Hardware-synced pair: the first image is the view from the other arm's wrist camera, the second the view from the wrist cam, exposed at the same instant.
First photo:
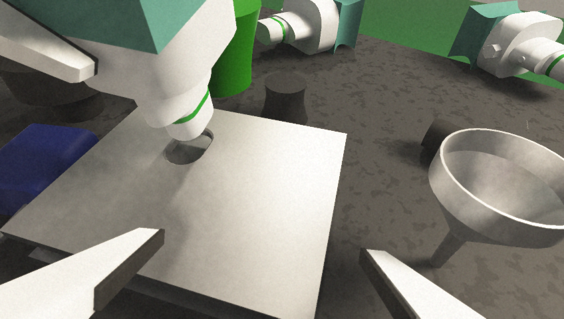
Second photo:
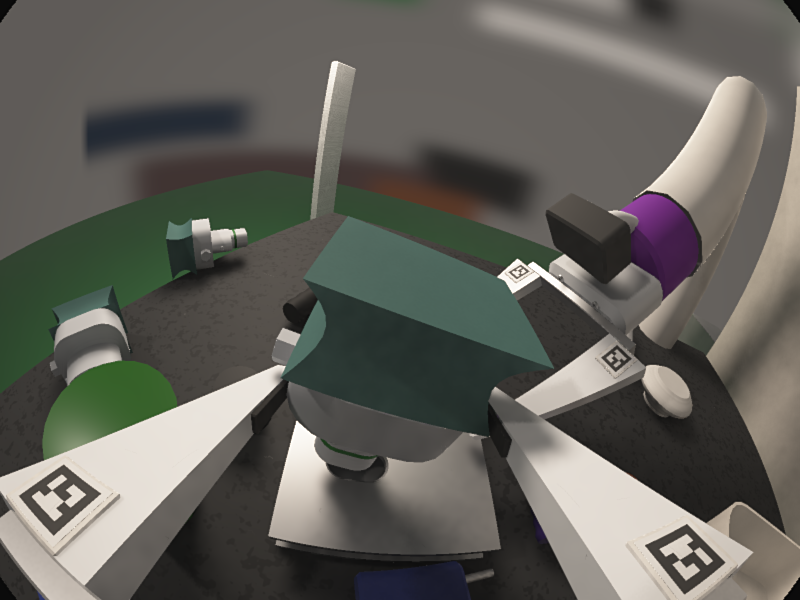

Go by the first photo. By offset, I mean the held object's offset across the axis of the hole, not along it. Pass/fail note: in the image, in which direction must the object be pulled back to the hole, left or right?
Left

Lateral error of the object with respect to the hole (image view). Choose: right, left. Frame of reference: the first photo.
Right

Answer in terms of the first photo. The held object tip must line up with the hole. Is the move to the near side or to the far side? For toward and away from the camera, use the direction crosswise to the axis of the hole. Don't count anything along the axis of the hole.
near side

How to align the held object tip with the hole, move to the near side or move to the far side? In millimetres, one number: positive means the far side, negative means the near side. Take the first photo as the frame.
-5.5

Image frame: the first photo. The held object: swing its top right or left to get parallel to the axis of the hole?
right

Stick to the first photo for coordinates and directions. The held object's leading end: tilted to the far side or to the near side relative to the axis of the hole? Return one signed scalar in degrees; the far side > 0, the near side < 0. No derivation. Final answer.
+10

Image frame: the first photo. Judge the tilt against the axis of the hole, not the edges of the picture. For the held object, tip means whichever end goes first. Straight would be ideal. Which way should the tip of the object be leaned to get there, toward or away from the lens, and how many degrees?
Toward the lens, 10°

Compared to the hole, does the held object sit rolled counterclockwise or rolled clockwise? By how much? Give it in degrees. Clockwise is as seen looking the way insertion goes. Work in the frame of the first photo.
clockwise, 2°

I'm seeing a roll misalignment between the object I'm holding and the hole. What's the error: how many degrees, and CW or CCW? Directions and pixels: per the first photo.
2° CW
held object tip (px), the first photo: (191,120)
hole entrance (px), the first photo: (189,144)
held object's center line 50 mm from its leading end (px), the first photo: (156,24)
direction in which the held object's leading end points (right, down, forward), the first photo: [0.01, 0.57, 0.82]
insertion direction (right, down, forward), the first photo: [-0.03, 0.72, 0.69]
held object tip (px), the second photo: (343,451)
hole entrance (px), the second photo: (357,462)
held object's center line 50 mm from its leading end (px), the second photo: (382,381)
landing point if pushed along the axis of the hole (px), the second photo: (342,460)
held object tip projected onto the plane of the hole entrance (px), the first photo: (194,136)
